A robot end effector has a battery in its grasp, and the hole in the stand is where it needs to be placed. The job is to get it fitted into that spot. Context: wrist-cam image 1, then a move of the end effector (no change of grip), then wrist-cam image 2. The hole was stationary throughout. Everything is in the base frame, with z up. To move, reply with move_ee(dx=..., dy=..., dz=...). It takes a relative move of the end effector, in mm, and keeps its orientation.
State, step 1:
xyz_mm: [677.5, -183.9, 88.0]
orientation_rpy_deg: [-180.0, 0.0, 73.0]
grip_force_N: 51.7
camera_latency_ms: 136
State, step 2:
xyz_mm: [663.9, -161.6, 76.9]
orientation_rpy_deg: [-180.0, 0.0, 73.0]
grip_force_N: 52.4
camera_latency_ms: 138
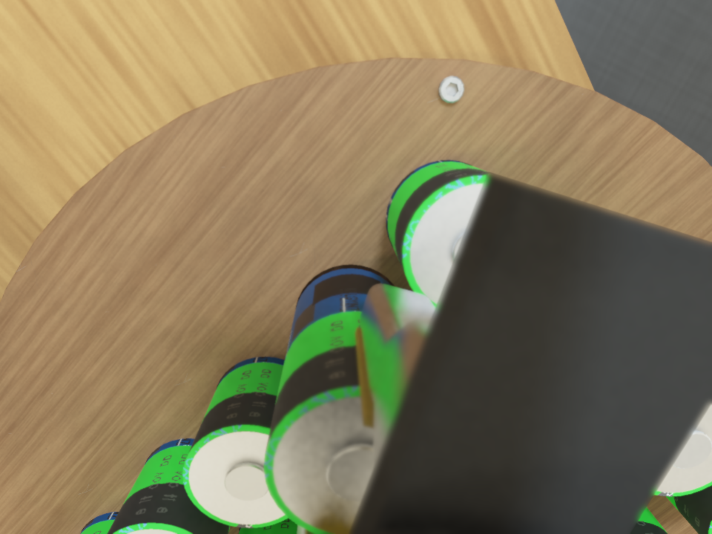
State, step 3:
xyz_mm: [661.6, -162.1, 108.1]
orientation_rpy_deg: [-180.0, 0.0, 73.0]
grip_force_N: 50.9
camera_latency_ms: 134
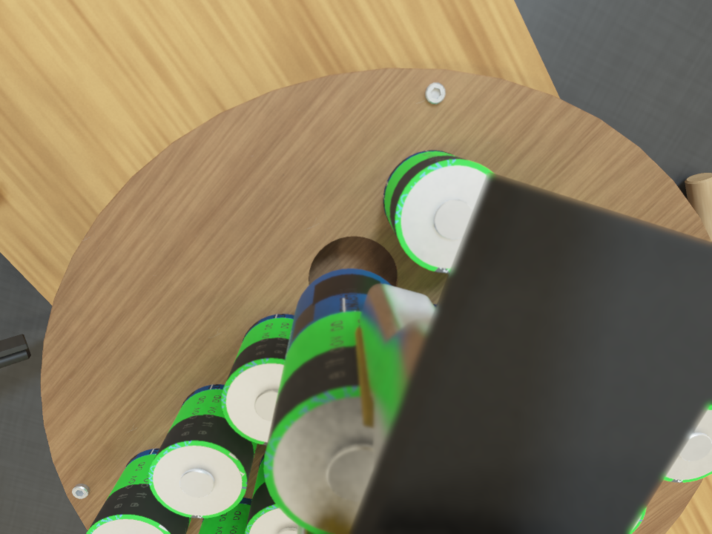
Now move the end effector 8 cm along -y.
move_ee(dx=0.0, dy=-80.0, dz=0.0)
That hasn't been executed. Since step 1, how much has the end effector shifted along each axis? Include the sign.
[-15.9, 21.8, 20.1]
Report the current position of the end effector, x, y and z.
[661.6, -162.1, 108.1]
